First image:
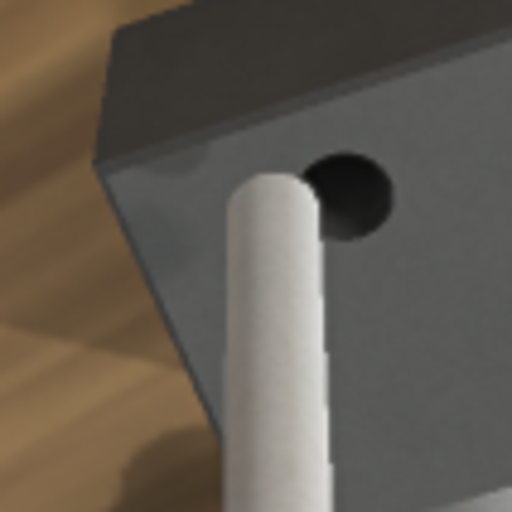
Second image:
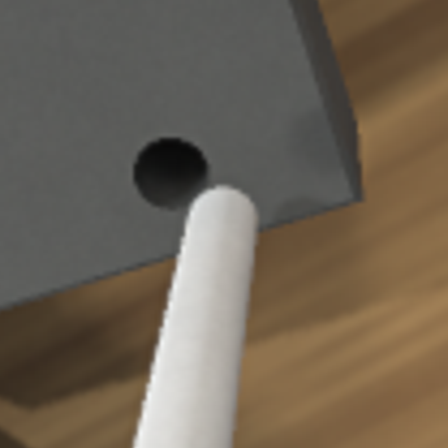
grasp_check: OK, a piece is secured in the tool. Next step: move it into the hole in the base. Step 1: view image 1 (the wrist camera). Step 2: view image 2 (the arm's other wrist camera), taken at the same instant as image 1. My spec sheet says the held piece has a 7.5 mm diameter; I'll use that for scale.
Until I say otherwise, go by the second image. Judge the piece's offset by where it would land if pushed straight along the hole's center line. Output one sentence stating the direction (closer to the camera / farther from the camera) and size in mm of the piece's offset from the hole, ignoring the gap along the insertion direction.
The piece is 2.0 mm farther from the camera.

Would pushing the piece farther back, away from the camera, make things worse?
Yes

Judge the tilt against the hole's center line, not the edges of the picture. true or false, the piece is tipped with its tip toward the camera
false

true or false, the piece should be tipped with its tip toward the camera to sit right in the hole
true

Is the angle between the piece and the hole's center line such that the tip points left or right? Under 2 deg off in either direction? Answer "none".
none

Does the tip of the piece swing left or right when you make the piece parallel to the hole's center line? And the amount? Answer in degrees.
1 deg left

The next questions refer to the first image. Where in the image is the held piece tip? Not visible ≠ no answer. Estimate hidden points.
[273, 211]

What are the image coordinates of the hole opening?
[344, 197]

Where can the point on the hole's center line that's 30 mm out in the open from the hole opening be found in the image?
[351, 381]

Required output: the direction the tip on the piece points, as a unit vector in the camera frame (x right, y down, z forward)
[-0.02, -0.56, 0.83]

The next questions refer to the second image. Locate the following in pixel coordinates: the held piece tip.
[223, 221]

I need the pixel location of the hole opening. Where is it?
[171, 173]

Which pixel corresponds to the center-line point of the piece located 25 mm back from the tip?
[212, 284]

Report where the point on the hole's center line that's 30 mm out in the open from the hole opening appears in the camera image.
[155, 269]

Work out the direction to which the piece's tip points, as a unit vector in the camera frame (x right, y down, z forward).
[0.01, -0.33, 0.94]

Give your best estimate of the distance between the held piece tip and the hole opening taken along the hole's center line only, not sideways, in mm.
7.6

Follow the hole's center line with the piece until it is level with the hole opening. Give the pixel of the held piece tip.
[225, 198]

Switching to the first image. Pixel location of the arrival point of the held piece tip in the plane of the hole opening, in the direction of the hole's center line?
[273, 169]

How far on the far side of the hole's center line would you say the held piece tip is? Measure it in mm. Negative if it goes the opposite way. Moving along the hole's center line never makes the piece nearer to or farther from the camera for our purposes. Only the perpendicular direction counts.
-2.7

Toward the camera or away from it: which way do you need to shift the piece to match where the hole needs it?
Away
